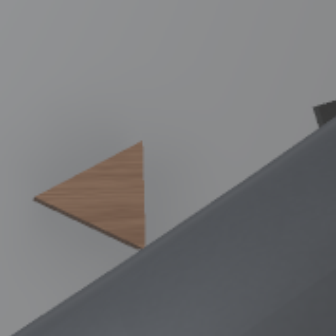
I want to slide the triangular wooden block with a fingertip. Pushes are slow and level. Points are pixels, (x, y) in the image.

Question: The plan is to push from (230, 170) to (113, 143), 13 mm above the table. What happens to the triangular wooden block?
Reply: It slides, and turns counterclockwise by about 40° (seen from above).
